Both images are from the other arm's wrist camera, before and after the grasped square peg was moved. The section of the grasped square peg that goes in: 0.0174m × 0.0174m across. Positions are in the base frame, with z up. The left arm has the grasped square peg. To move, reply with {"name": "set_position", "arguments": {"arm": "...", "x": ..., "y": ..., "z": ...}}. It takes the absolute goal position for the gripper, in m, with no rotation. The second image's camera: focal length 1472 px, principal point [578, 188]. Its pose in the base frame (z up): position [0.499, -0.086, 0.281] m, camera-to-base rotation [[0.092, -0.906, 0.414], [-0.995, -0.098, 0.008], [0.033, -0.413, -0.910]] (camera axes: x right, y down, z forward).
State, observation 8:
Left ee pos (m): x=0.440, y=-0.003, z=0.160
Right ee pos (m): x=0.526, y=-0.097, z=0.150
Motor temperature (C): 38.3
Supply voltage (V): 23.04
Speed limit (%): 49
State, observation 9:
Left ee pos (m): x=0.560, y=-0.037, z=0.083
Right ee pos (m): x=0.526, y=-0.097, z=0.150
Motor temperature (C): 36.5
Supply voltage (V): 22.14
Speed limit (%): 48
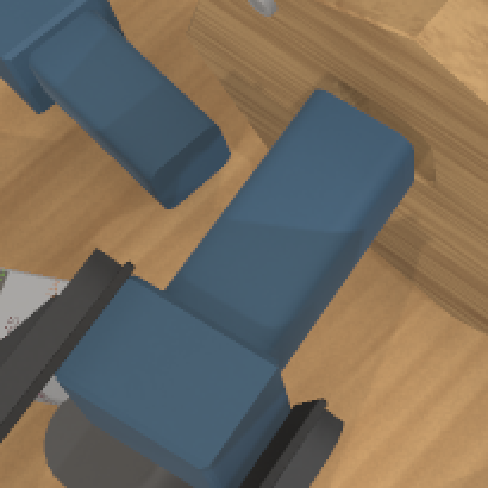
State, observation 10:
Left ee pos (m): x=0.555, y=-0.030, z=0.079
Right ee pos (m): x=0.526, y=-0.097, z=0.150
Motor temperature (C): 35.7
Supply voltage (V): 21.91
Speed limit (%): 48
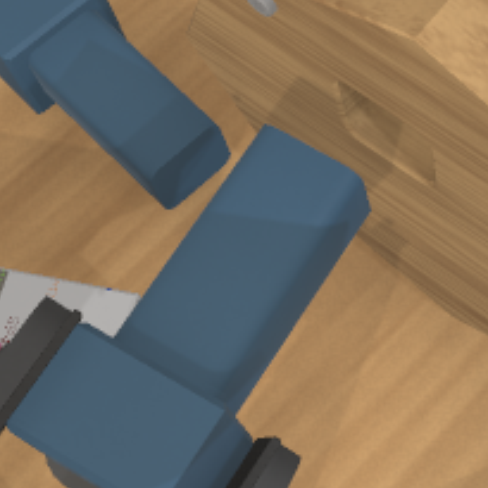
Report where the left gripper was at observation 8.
x=0.440, y=-0.003, z=0.160
